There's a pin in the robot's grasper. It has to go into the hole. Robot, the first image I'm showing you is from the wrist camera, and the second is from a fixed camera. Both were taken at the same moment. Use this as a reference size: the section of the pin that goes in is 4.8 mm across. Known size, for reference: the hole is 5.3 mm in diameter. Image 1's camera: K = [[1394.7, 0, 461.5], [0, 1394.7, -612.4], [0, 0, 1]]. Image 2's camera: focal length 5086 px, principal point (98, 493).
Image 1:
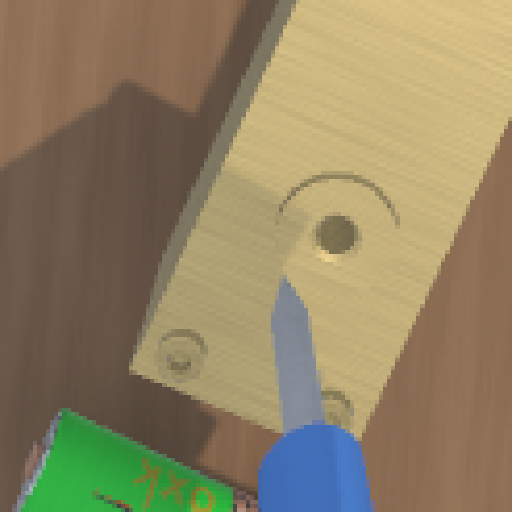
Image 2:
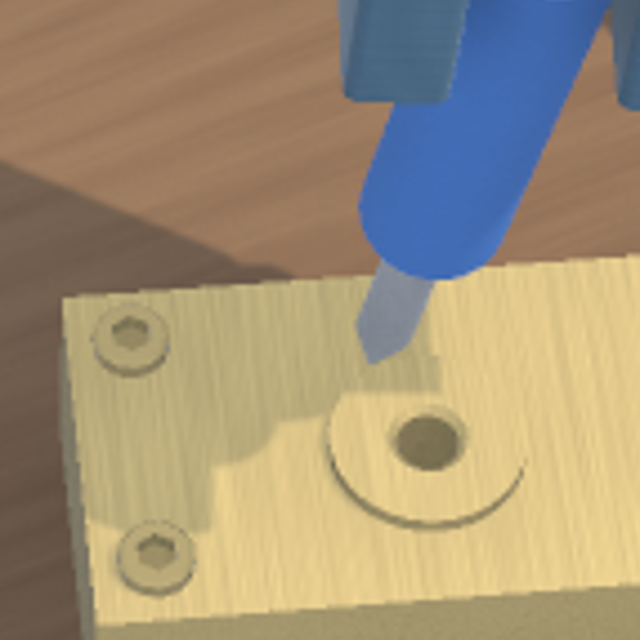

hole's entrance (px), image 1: (335, 239)
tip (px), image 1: (284, 279)
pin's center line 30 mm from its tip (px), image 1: (309, 465)
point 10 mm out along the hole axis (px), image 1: (329, 291)
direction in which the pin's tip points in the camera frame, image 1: [-0.22, -0.07, 0.97]
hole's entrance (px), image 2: (428, 437)
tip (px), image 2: (371, 360)
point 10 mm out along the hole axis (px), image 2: (435, 374)
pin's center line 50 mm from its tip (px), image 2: (474, 112)
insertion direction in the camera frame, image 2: [-0.01, 0.52, 0.85]
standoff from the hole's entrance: 4.9 mm
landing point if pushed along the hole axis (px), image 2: (368, 391)
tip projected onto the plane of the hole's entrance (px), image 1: (288, 253)
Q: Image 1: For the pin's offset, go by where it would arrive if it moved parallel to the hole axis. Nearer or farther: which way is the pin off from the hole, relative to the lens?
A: Farther
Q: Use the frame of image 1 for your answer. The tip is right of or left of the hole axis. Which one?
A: left
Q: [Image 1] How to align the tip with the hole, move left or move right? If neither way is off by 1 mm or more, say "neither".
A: right
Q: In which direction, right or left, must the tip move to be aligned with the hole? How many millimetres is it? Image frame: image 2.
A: right, 5.5 mm
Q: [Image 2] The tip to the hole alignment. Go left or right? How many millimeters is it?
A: right, 5.5 mm
